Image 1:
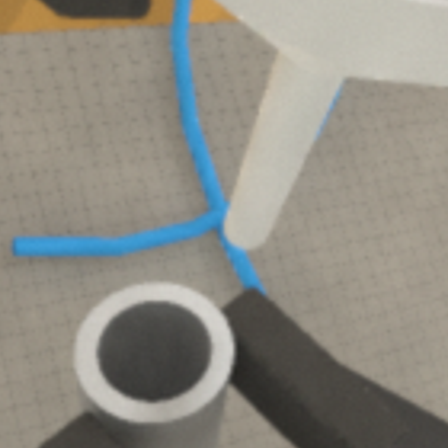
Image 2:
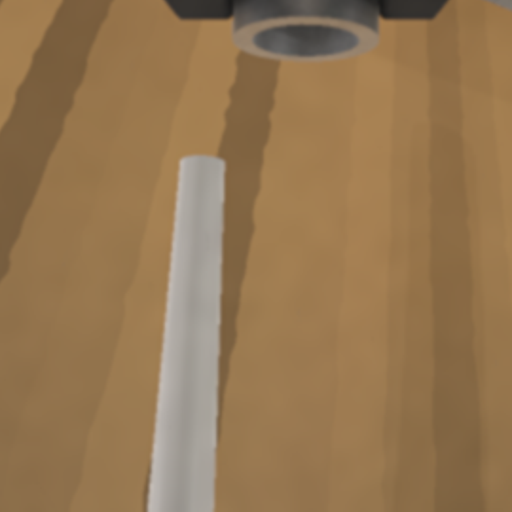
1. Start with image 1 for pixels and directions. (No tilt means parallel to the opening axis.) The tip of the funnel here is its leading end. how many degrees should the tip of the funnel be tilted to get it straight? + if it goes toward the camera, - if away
+6°

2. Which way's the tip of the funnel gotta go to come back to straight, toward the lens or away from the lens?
Toward

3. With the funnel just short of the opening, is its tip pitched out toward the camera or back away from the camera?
Back away from the camera

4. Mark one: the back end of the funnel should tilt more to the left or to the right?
left

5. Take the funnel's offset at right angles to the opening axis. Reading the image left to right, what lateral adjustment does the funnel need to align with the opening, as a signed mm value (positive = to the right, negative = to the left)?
-12.1 mm

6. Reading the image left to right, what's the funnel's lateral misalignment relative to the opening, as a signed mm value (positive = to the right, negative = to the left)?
+12.1 mm

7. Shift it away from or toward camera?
Toward

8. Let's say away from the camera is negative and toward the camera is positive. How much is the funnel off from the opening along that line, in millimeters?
-10.9 mm
